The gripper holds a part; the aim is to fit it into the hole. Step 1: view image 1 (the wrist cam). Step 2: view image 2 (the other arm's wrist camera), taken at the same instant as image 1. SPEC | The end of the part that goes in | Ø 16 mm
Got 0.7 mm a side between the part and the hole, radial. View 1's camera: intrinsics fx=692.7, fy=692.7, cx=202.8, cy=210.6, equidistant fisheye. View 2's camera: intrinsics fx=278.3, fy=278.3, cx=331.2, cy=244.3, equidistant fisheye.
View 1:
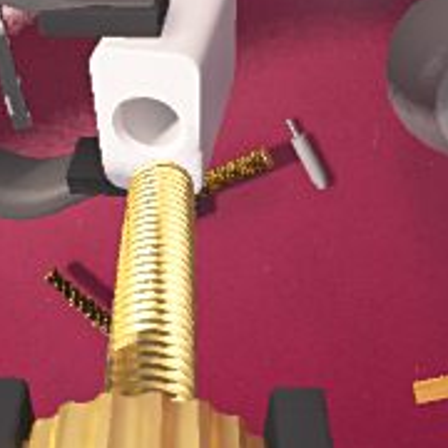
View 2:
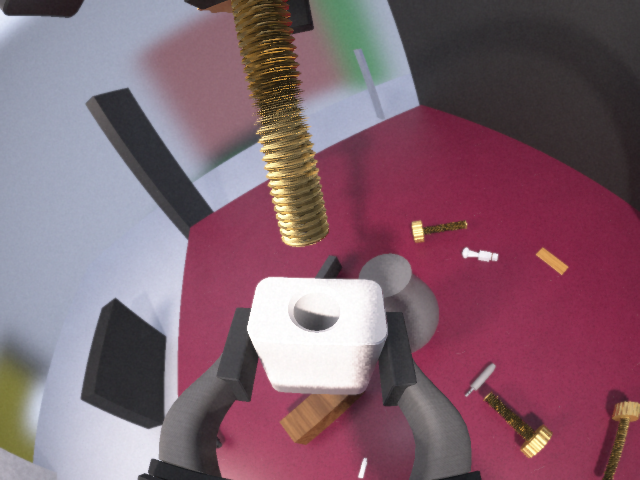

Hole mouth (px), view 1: [148, 127]
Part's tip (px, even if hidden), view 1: [161, 186]
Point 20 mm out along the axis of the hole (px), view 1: [128, 176]
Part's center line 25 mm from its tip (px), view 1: [157, 251]
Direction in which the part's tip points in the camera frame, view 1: [-0.01, -0.58, 0.82]
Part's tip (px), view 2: [306, 235]
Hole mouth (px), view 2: [316, 307]
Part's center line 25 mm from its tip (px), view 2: [289, 160]
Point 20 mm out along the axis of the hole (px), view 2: [315, 270]
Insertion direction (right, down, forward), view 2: [-0.03, 0.74, 0.67]
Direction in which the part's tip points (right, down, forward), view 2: [0.16, 0.86, 0.49]
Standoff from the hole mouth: 25.6 mm
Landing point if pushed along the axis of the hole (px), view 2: [308, 286]
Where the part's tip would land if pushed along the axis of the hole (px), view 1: [185, 121]
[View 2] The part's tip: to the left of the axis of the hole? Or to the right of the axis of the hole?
Left
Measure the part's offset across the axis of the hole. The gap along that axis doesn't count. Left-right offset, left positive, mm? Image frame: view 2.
2.7 mm
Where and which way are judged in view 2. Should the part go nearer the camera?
Yes
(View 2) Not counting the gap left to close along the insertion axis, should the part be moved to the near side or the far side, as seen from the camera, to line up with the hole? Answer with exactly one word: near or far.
near
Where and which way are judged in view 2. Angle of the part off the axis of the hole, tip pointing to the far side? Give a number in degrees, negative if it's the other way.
-13
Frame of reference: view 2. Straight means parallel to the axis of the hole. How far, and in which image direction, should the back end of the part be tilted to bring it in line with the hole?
9° to the right
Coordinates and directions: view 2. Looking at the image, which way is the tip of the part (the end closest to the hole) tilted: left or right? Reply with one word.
right
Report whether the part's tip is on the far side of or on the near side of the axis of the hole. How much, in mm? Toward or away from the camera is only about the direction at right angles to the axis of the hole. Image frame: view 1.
6.7 mm to the near side
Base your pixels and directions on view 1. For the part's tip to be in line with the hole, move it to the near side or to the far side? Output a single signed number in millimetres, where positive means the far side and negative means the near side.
6.7
